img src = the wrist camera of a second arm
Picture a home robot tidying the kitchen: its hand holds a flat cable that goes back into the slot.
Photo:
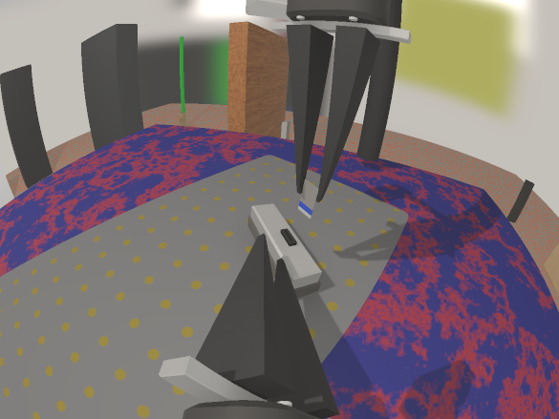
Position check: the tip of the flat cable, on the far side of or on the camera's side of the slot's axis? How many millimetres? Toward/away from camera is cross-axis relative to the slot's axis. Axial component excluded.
0.4 mm to the camera's side
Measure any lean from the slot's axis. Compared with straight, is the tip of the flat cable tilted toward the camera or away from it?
The tip is tilted 15° away from the camera.
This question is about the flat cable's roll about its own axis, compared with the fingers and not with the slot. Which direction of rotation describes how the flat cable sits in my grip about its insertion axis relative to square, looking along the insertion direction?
Clockwise
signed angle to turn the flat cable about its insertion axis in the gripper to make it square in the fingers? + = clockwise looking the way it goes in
-10°
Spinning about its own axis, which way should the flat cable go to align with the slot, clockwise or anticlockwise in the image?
It should go clockwise.
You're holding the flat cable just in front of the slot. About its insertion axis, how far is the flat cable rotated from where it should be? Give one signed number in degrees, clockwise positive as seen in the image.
-20°
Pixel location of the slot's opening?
[288, 235]
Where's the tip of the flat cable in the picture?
[304, 213]
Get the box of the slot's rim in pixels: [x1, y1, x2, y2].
[284, 230, 293, 240]
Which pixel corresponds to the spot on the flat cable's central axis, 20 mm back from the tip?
[308, 196]
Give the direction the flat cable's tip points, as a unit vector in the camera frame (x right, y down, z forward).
[-0.07, 0.70, 0.71]
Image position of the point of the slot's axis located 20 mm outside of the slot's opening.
[292, 218]
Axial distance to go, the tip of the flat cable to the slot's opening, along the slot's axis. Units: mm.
27.7 mm
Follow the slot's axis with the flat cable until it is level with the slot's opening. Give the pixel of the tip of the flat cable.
[297, 237]
